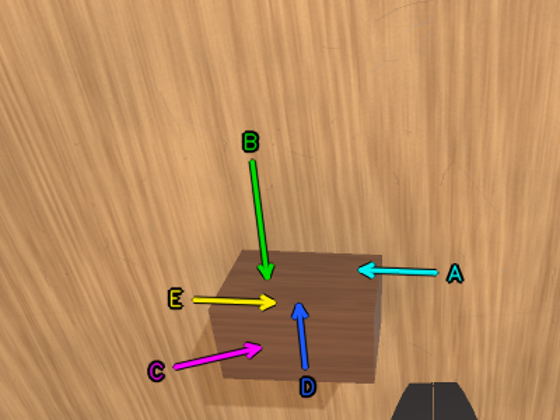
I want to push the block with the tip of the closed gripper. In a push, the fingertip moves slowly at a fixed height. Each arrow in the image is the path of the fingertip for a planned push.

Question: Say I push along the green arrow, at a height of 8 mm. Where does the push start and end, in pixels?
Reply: From (252, 161) to (267, 277)

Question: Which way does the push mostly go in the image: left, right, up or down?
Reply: down

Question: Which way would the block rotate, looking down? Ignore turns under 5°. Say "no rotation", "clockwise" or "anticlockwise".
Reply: anticlockwise
